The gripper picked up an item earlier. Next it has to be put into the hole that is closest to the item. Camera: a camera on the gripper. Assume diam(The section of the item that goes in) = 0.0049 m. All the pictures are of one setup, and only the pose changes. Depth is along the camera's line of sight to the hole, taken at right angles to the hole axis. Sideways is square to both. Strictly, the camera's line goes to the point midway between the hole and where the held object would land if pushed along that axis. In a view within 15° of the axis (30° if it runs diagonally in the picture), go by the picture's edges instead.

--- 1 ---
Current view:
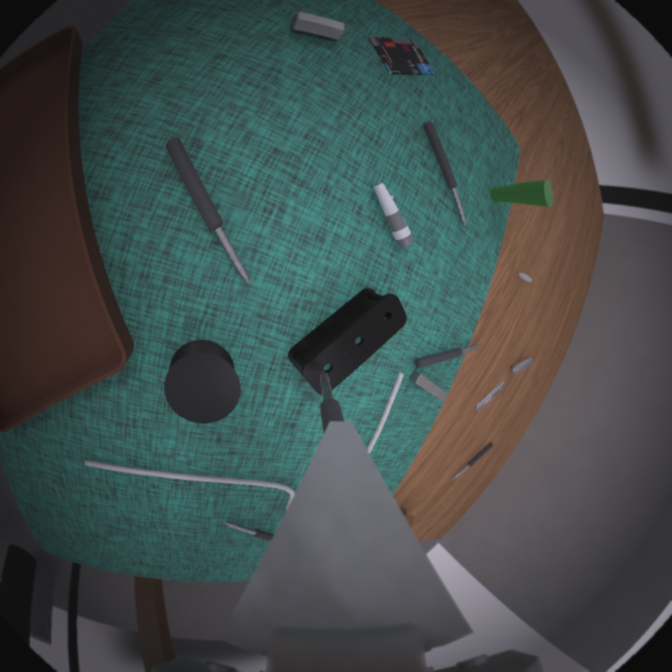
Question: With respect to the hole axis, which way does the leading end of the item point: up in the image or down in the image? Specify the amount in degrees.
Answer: 13.4° up
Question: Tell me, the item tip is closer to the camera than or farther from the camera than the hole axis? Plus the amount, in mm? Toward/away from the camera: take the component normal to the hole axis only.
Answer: 2.7 mm closer

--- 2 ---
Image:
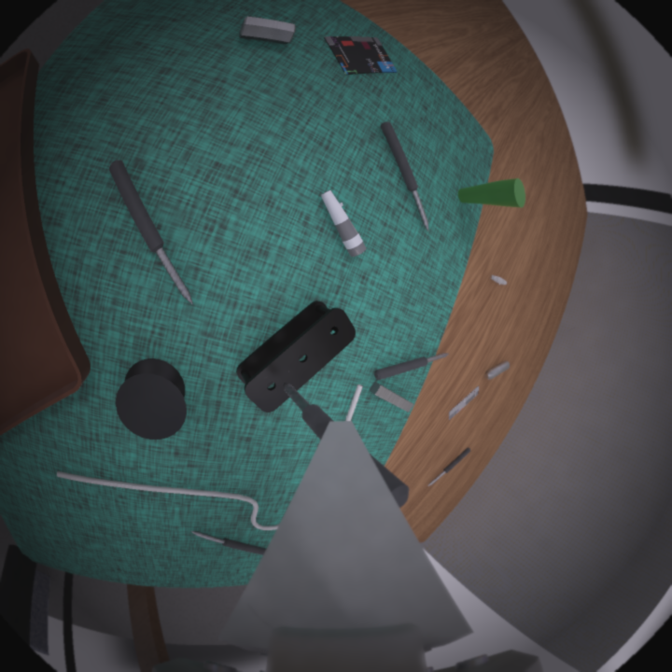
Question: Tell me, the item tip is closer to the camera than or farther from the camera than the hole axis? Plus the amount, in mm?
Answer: 0.9 mm closer

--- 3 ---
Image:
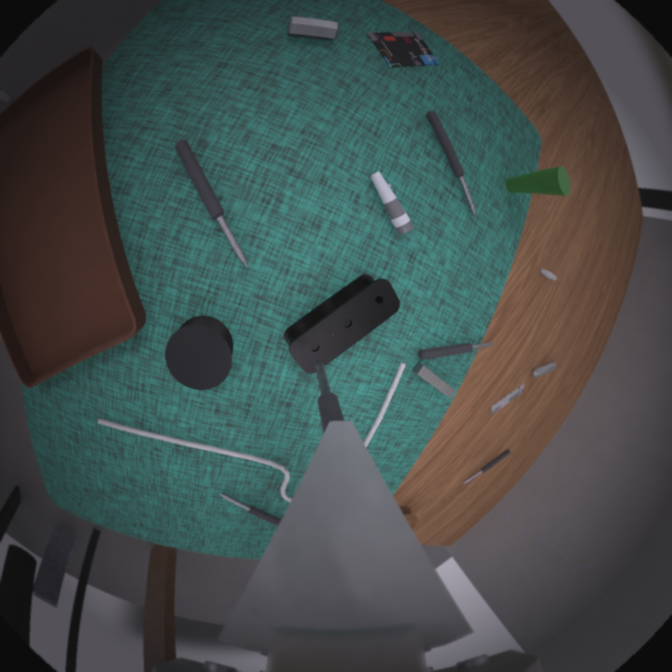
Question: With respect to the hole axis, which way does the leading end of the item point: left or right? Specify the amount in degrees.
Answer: 7.7° right
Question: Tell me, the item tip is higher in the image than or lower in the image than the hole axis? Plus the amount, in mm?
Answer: 2.2 mm lower

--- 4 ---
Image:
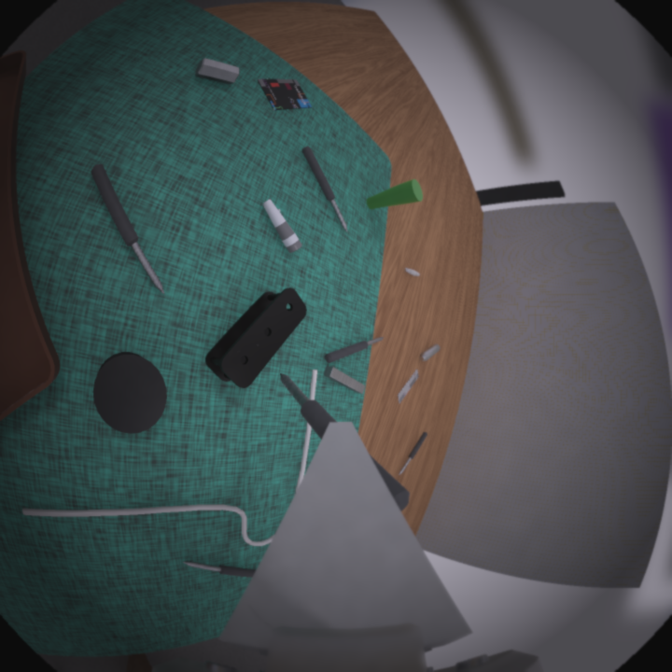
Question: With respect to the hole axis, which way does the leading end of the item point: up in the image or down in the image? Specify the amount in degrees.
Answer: 18.0° up
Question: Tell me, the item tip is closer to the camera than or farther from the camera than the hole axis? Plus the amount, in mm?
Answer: 7.8 mm farther

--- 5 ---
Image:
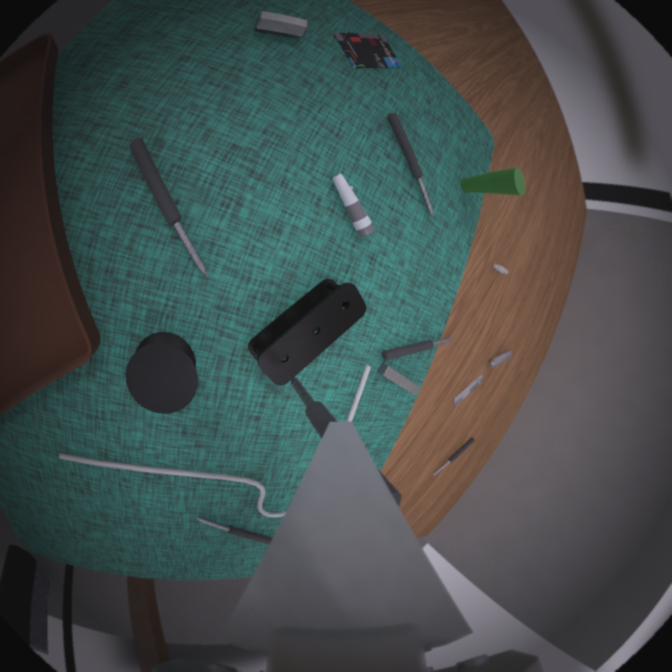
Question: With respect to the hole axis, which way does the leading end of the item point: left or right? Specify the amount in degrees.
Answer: 5.6° right
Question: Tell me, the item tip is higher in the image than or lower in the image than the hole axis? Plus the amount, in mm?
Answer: 7.8 mm lower

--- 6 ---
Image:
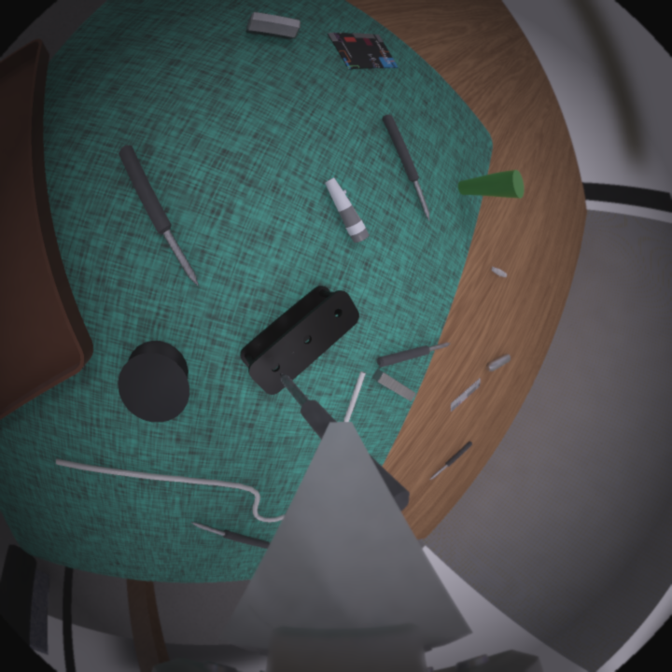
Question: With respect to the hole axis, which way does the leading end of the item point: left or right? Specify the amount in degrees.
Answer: 0.0°
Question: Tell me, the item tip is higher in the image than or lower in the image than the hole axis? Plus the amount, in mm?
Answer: 0.0 mm

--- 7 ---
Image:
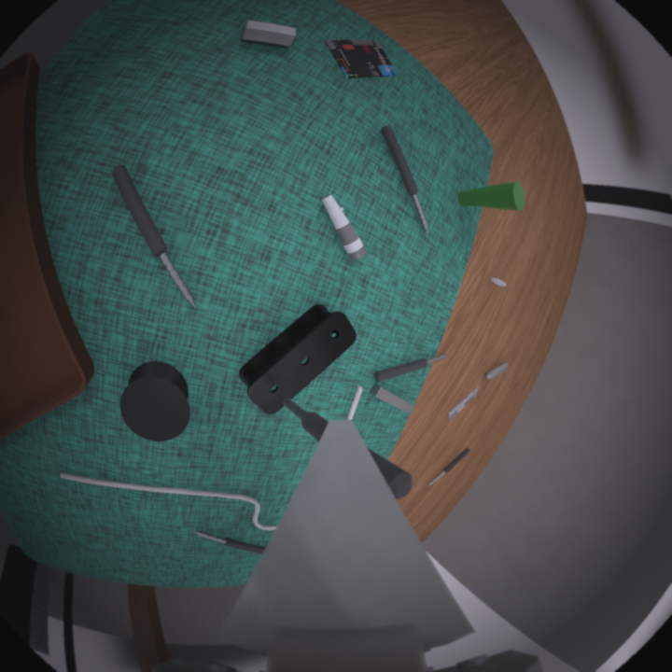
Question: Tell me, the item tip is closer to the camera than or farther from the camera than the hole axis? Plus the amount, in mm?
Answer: 3.0 mm farther

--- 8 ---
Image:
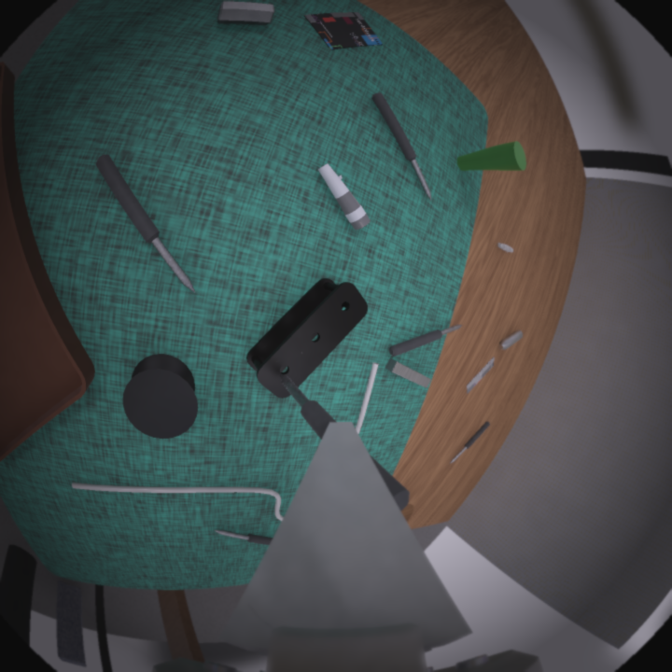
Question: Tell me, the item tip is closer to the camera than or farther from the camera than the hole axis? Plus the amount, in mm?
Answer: 0.8 mm farther
